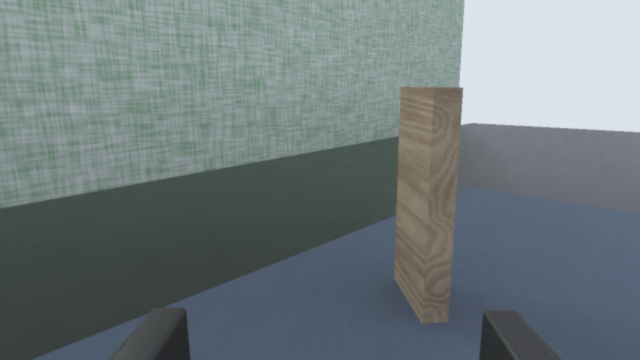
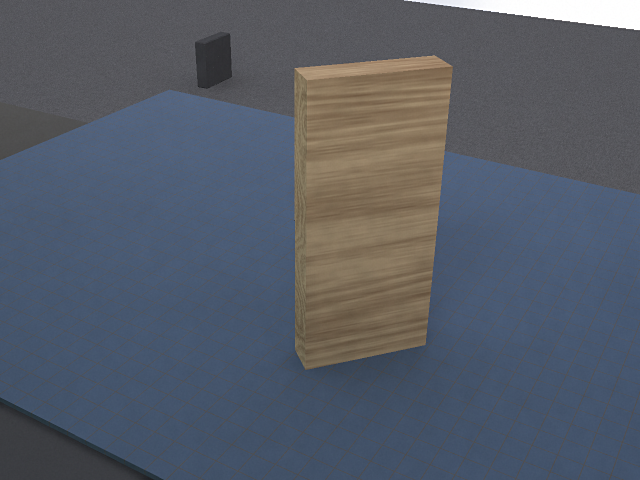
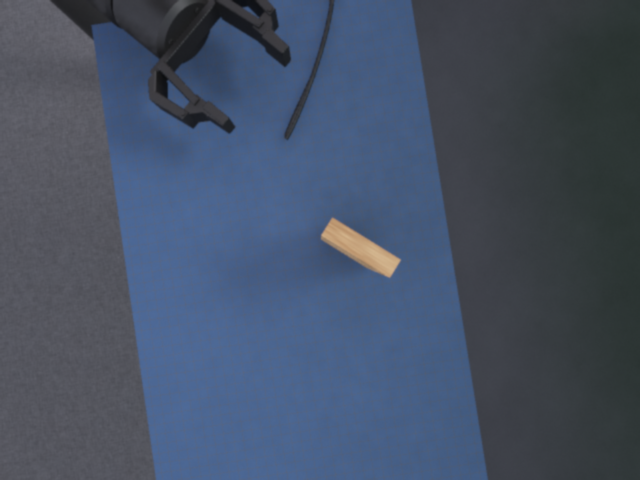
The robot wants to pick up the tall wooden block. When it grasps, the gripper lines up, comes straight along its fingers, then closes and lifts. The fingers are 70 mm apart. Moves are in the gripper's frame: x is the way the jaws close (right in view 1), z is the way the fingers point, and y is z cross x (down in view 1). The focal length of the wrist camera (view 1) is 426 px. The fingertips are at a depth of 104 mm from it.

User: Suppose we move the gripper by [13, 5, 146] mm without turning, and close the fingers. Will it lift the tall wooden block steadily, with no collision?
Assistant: No

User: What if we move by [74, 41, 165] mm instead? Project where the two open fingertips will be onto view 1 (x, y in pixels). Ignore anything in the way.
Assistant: [393, 252] and [504, 252]
